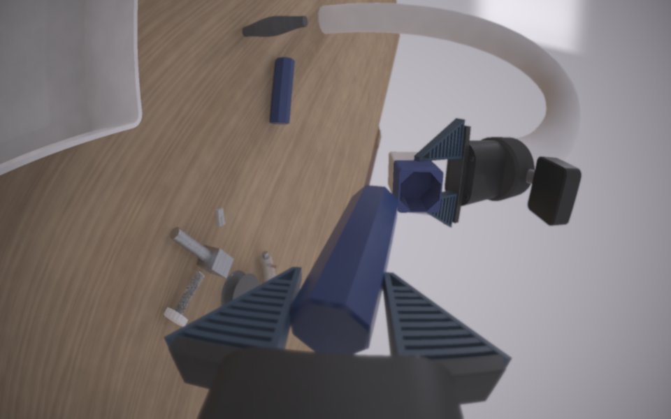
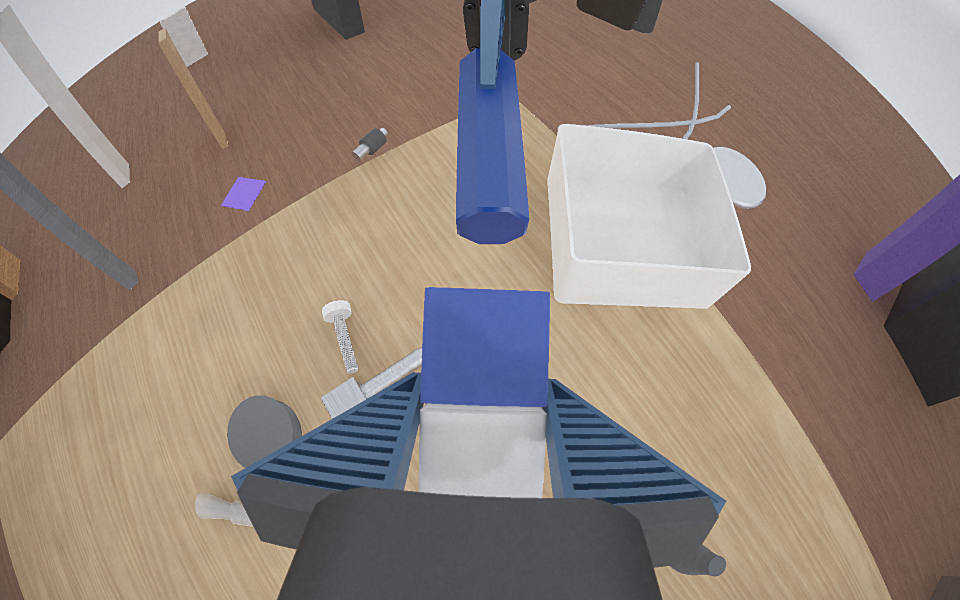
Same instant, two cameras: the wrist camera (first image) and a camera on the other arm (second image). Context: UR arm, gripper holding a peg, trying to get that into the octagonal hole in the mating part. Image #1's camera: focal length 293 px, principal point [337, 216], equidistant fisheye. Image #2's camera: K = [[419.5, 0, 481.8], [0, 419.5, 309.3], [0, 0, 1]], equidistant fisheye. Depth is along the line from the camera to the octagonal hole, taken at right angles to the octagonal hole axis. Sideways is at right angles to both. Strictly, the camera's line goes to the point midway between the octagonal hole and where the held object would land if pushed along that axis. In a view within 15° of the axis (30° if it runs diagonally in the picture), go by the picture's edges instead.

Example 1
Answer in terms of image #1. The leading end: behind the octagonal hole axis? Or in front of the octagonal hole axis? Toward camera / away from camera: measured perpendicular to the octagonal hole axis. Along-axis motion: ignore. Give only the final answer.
In front
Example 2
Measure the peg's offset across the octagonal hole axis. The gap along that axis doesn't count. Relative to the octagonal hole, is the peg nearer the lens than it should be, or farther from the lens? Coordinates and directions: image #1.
Nearer
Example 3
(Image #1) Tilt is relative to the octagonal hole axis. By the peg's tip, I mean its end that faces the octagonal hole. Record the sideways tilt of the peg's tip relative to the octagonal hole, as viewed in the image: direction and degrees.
Right, 12.6°
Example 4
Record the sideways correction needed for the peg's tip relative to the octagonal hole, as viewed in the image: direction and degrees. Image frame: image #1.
Left, 12.6°
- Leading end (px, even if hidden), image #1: [374, 206]
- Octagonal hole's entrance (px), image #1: [420, 192]
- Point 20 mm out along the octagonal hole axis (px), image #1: [427, 202]
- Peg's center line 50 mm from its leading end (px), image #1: [357, 254]
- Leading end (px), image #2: [492, 229]
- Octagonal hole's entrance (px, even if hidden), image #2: [486, 297]
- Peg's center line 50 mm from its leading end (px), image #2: [489, 130]
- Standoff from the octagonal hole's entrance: 30.5 mm
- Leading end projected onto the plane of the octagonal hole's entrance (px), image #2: [489, 311]
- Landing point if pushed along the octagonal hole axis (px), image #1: [371, 189]
